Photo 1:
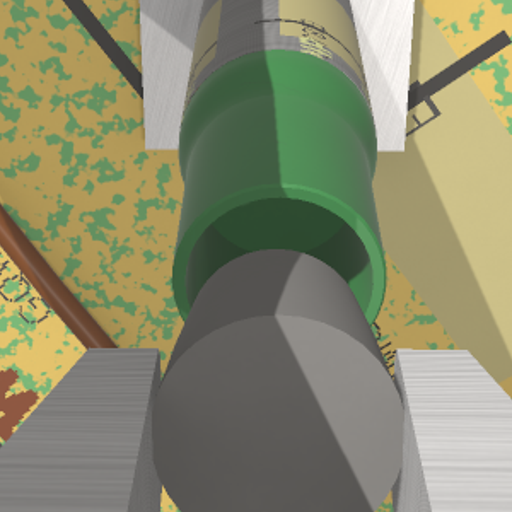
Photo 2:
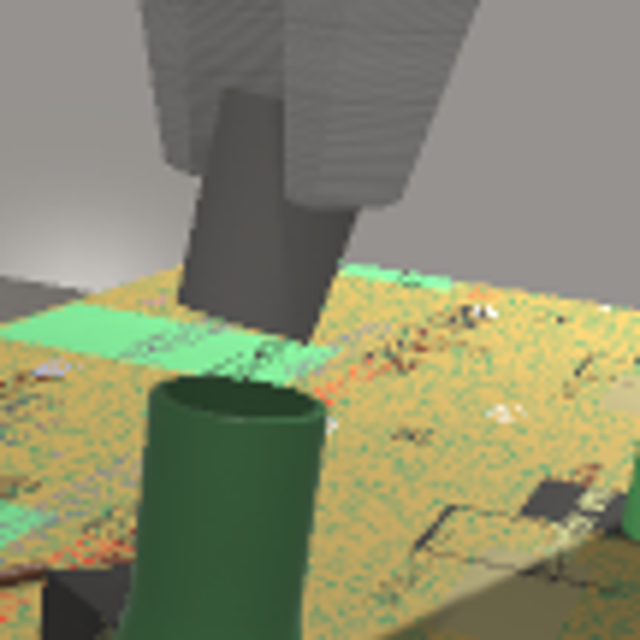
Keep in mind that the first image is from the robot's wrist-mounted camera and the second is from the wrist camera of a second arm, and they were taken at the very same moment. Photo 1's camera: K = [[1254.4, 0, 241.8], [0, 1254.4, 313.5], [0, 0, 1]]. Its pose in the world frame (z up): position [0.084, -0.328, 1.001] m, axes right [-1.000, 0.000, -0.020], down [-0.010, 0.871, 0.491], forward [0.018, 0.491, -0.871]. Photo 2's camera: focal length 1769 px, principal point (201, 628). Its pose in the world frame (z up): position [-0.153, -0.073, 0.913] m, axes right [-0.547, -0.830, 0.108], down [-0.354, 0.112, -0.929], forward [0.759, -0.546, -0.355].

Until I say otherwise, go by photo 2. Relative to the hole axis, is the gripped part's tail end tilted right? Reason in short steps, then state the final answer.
Leading end at (243, 322)
20 mm back along its center line: (277, 203)
If it were straight, that would be at (257, 200)
The difference has a component of 20.8 px right
At about 6.18 px/mm, that's 20.8 / 6.18 = 3.4 mm
Its tail end leans asin(3.4 / 20) = 10° that way, so its leading end points left
Answer: yes
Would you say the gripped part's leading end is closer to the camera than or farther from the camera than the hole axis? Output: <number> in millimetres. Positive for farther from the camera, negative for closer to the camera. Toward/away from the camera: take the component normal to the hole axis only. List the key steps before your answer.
Photo 2: leading end at (243, 322), hole at (239, 397)
Photo 1: leading end at (275, 334), hole at (279, 283)
Let g be the gap along the axis, d the offset away from photo 2's camera, and s the offset to the right in photo 2
s ≈ -0.9 mm
In photo 2 it looks 12.4 mm out along the axis: 0.97 g + 0.23 d = 12.4
In photo 1 it looks -0.5 mm across the axis (right is positive): -0.8 d + 0.61 s = -0.5
Solving: g = 12.8 mm, d = -0.1 mm
Answer: -0.1
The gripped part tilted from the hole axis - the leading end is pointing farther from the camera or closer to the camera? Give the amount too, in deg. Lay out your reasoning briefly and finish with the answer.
If it were straight, the gripped part would be seen about 79° from end-on
It's seen about 86° from end-on
Its tail end leans 86 - 79 = 7° farther from the camera, so its leading end points closer to the camera
Answer: 7° closer
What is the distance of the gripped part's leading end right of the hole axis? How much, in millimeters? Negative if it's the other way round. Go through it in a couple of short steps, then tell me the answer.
Leading end at (243, 322), hole at (239, 397)
Gap along the axis ≈ 12.7 mm
Pushed straight in, it lands at (234, 396)
Its miss has a component of 5.6 px left
Scale that way ≈ 5.96 px/mm
Offset = 5.6 / 5.96 = 0.9 mm
Answer: -0.9
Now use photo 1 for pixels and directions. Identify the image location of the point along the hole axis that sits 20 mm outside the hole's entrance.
(279, 357)
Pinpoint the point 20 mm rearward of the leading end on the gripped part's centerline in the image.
(276, 387)
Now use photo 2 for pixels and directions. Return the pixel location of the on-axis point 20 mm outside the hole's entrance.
(253, 279)
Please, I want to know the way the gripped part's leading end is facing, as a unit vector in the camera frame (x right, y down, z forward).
[-0.28, 0.93, 0.23]
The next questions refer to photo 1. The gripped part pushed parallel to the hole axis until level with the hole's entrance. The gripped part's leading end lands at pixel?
(275, 288)
